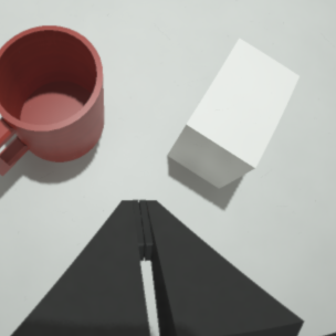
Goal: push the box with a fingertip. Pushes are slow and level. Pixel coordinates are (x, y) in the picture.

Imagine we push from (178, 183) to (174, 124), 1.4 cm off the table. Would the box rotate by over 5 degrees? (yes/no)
yes
